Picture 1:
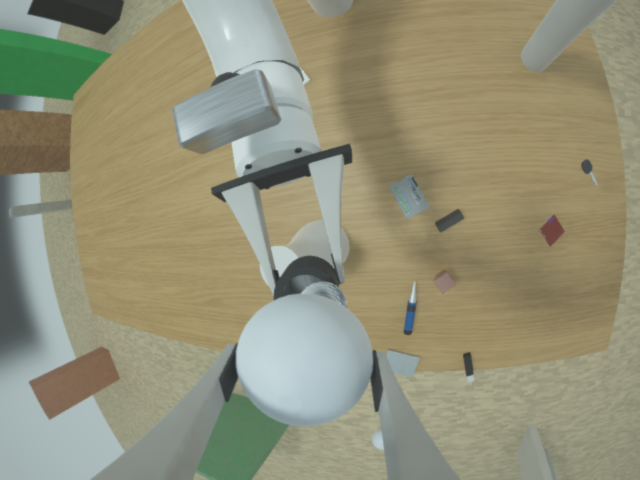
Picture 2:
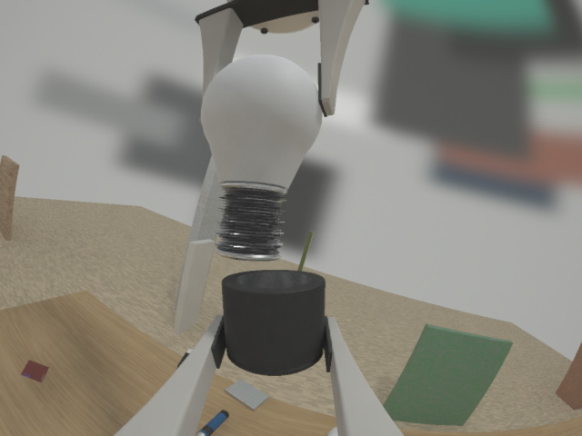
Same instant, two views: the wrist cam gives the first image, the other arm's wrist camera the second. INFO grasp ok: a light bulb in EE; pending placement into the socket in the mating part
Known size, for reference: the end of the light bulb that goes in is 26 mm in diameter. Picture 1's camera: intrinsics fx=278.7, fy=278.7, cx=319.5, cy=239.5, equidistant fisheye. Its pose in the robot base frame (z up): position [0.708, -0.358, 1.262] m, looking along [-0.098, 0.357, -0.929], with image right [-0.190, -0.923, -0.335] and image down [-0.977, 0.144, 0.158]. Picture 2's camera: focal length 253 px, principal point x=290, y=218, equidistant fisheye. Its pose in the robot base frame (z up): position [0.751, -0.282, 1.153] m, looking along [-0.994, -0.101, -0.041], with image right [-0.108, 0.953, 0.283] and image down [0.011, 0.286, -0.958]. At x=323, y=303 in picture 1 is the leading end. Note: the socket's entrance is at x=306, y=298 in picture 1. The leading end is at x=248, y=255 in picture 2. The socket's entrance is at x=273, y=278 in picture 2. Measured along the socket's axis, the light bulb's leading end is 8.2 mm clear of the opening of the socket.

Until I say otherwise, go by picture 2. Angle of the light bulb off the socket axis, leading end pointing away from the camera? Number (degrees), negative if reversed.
1
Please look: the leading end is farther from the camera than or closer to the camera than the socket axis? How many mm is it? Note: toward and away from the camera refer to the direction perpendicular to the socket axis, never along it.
farther, 3.8 mm
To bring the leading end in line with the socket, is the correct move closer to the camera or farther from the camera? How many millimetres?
closer, 3.8 mm
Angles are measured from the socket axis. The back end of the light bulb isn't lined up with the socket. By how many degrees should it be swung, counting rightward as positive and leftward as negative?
-5°
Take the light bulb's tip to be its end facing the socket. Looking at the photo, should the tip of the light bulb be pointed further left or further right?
It should be pointed further right.
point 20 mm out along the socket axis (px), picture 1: x=302, y=311
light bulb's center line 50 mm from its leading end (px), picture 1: x=307, y=352
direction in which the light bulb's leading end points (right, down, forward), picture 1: [0.13, -0.15, 0.98]
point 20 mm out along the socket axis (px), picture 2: x=272, y=224
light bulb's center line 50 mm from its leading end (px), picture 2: x=260, y=126
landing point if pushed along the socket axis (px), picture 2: x=248, y=276
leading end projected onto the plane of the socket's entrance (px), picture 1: x=323, y=298
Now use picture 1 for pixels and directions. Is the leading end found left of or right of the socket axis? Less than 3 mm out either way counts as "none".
right
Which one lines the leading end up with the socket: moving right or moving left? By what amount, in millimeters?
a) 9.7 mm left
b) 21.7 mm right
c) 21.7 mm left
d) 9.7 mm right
a
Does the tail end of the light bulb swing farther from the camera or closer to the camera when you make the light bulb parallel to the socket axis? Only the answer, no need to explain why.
closer
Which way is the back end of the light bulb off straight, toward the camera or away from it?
Away from the camera, by 2°.
